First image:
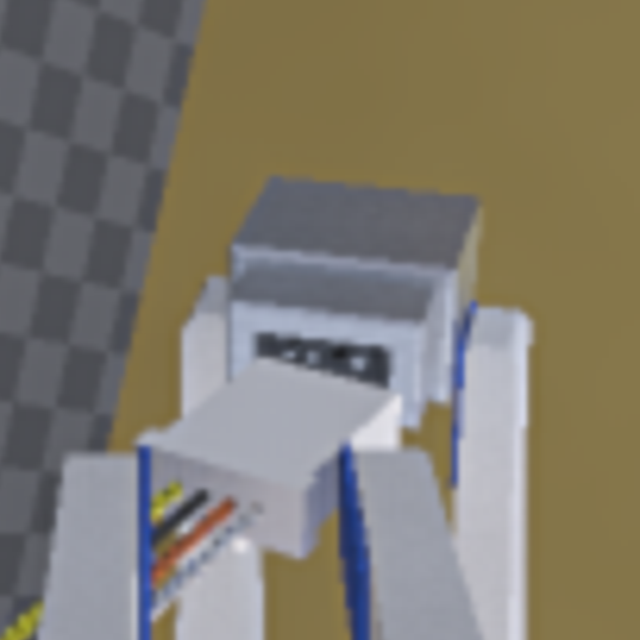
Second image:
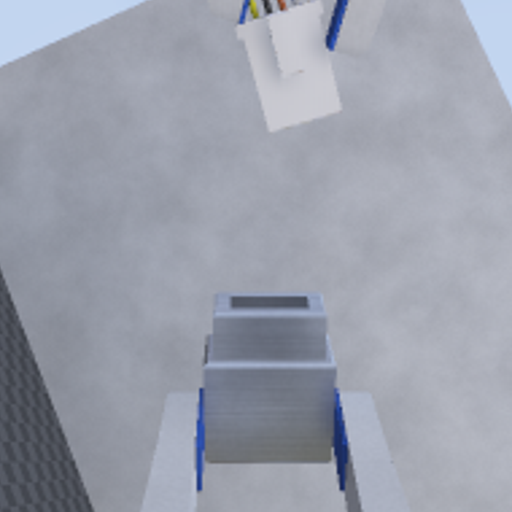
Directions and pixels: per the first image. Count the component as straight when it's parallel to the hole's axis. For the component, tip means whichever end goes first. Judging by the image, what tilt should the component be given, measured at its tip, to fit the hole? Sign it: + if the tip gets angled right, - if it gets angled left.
-16°
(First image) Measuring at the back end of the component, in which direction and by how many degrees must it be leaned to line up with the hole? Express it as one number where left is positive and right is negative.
-16°
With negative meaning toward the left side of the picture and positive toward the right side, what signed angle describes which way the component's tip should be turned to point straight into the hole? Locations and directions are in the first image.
-16°
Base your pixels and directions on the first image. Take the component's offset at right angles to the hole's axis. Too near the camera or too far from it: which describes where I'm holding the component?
Too near the camera.
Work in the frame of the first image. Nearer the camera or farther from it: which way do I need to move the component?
Farther from it.
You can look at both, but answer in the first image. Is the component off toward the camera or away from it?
toward
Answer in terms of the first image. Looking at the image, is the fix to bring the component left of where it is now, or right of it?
The fix is to bring it left.
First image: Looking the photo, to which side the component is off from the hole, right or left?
Right
